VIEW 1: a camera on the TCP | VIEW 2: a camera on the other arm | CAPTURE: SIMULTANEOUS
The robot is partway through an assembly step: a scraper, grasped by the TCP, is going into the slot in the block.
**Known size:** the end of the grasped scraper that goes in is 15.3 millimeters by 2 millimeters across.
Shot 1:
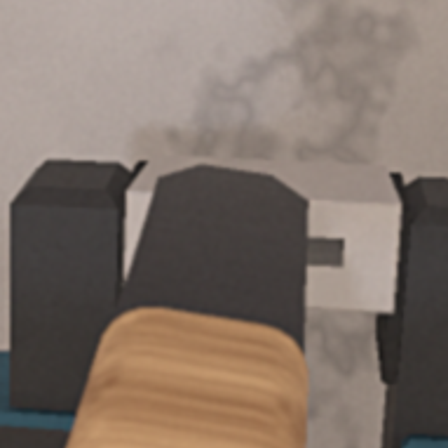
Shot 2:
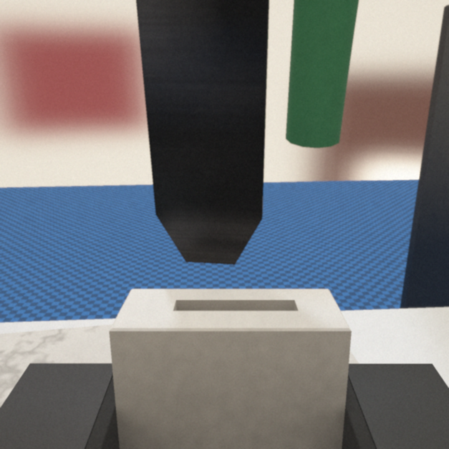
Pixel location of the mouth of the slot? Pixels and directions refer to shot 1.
(266, 249)
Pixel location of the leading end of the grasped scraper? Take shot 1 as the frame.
(235, 173)
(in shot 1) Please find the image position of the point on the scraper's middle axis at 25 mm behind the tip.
(221, 259)
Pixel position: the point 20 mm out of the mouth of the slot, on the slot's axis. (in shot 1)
(262, 286)
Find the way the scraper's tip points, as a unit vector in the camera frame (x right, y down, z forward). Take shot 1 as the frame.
[0.13, -0.39, 0.91]
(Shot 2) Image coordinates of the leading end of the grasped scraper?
(210, 261)
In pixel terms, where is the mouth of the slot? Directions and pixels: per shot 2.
(235, 305)
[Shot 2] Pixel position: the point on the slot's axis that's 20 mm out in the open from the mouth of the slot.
(235, 155)
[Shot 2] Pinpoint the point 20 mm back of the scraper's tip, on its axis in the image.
(206, 130)
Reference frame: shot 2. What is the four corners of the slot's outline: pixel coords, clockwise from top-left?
(176, 300), (294, 300), (298, 310), (173, 310)
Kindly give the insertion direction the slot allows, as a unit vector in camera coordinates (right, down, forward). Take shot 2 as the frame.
[0.01, 0.96, 0.27]
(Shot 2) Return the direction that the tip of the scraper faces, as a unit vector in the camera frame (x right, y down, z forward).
[0.01, 0.90, 0.44]
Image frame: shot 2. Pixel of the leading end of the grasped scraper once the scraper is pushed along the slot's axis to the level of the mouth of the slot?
(211, 280)
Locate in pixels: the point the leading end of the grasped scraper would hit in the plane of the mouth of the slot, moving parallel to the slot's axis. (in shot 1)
(237, 169)
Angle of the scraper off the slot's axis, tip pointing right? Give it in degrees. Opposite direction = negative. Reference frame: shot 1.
1
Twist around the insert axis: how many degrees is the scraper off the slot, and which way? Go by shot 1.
6°, clockwise
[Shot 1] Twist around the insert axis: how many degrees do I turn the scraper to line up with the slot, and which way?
6°, counterclockwise
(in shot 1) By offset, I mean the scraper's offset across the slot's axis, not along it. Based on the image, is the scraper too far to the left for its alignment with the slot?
Yes
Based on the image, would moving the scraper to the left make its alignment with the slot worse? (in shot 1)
Yes
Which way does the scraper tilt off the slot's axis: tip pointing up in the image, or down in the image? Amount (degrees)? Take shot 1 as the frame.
10 degrees up
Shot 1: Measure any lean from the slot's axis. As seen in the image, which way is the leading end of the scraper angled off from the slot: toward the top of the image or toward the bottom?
top
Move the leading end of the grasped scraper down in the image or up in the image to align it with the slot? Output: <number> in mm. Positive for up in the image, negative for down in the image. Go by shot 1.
-8.4
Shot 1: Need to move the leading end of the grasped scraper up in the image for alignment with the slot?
No
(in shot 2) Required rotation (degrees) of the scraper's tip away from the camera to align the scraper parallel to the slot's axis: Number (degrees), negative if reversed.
-10
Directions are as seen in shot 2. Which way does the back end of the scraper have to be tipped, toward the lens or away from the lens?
Away from the lens
